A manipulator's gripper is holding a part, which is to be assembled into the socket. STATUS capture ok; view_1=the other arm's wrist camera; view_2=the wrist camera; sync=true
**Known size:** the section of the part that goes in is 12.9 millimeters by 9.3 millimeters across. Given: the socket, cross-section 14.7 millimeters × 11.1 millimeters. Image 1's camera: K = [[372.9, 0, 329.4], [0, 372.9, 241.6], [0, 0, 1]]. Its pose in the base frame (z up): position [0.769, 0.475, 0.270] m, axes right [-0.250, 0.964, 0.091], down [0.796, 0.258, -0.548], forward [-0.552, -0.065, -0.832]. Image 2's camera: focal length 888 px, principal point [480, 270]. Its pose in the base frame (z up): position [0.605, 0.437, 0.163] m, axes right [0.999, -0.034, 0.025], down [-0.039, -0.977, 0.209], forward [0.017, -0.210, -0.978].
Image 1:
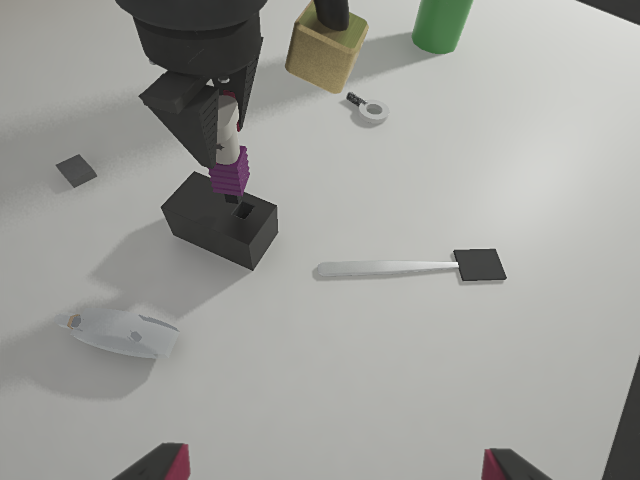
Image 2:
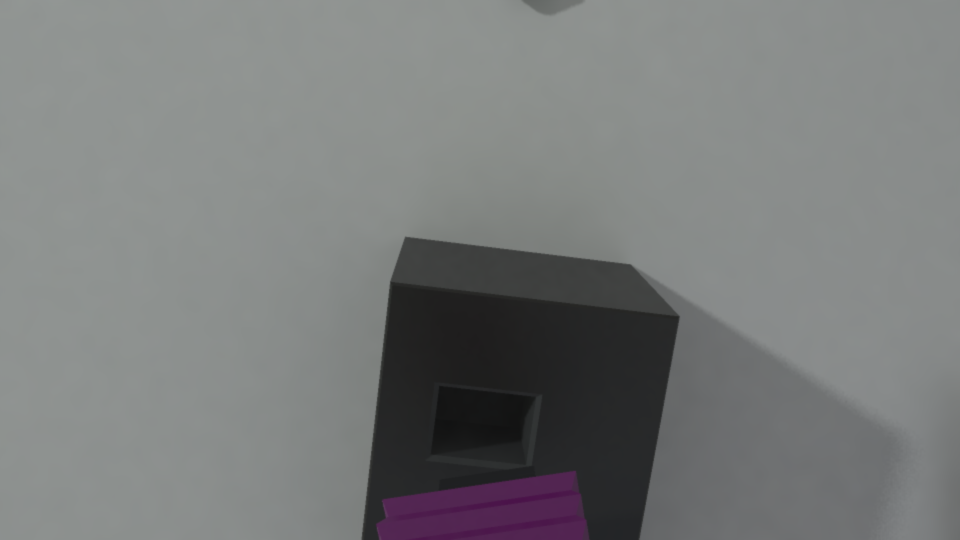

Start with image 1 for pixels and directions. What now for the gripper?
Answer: Tilt the part's rear end 2° to the near side, pivoting on its tip. Turn it 17° clockwise, as seen from its rear end. Move the part 4.8 mm right and 2.0 mm to the near side. Then guide it straight in.
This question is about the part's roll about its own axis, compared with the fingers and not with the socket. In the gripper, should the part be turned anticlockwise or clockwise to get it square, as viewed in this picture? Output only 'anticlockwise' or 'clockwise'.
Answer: clockwise
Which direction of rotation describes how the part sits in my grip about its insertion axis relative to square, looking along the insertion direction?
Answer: Counterclockwise
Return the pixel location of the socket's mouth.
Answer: [243, 209]
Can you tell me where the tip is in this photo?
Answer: [234, 197]
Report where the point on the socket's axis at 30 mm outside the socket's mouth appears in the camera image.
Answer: [239, 183]
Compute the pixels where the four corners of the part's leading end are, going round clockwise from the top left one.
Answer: [231, 190], [242, 192], [238, 204], [226, 202]
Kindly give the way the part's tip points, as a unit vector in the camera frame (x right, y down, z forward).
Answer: [-0.08, 0.58, 0.81]
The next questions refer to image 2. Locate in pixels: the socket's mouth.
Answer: [483, 427]
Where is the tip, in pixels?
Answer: [492, 501]
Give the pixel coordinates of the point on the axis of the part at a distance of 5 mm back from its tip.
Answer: [492, 520]
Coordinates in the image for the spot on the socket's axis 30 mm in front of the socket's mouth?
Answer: [490, 525]
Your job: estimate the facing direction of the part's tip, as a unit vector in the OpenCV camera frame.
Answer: [0.01, -0.23, 0.97]
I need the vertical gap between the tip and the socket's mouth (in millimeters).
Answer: 13.8 mm
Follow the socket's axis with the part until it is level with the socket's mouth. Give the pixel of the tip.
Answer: [488, 459]
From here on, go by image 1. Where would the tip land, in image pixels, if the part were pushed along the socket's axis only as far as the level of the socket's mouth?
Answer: [236, 208]
